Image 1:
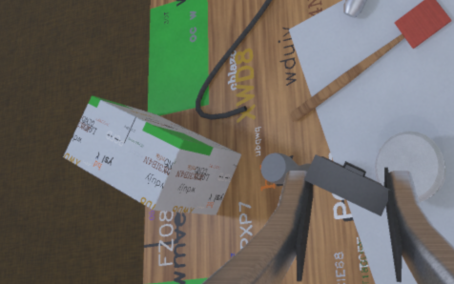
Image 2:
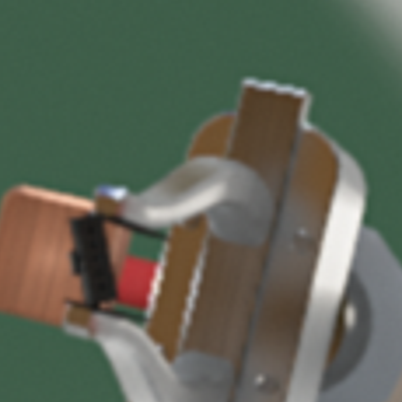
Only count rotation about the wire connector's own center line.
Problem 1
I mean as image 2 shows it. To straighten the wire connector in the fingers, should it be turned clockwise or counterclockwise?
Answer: clockwise
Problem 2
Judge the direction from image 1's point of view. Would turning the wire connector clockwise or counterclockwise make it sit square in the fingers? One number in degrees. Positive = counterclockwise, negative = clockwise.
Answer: +24.7
